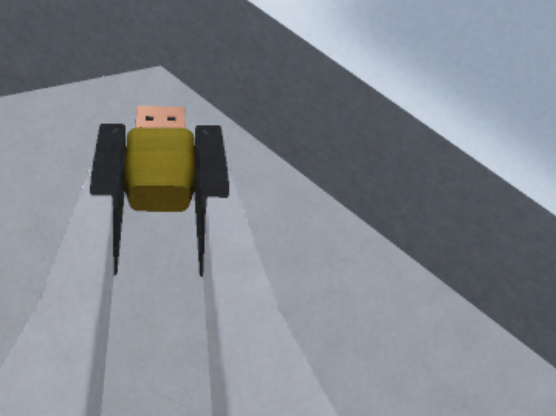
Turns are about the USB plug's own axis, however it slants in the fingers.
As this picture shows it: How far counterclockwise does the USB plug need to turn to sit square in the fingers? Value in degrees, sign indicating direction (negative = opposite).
0
